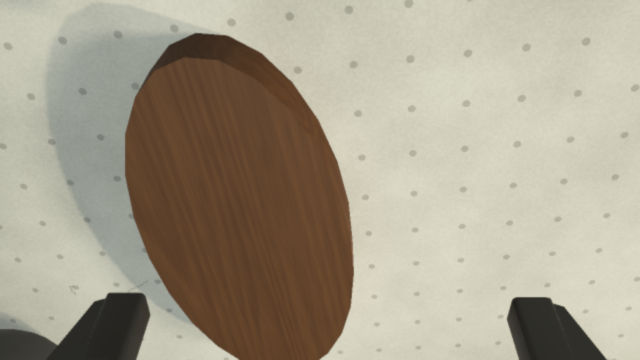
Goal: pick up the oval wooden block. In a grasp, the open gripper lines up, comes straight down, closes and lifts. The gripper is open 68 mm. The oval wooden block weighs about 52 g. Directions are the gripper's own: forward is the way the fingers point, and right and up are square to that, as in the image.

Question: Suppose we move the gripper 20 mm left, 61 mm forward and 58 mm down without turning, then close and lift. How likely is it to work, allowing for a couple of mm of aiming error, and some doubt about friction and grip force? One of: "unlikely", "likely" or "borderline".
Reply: likely

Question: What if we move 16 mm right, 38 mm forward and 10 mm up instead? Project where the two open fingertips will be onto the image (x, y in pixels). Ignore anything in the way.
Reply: [249, 152] and [545, 155]

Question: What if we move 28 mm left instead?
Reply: [4, 302] and [361, 306]
